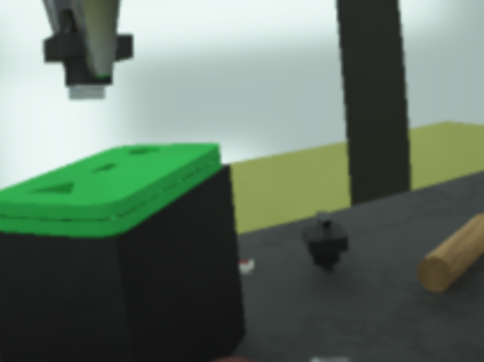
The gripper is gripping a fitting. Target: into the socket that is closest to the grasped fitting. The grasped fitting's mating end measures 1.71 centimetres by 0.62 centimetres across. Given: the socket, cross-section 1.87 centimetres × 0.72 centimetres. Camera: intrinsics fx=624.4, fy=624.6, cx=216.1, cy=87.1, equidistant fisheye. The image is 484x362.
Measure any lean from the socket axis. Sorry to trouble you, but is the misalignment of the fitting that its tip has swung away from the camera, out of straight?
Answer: No
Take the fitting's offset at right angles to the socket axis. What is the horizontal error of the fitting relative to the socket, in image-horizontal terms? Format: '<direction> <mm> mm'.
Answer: left 3.8 mm
